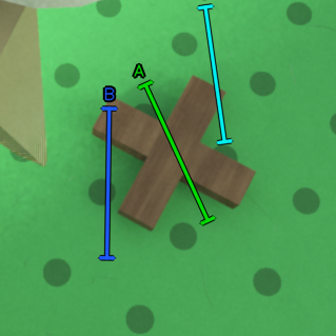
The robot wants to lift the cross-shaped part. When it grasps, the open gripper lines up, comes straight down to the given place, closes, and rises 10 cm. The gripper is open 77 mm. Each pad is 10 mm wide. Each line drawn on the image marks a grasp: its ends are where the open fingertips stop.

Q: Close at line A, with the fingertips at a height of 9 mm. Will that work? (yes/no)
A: yes
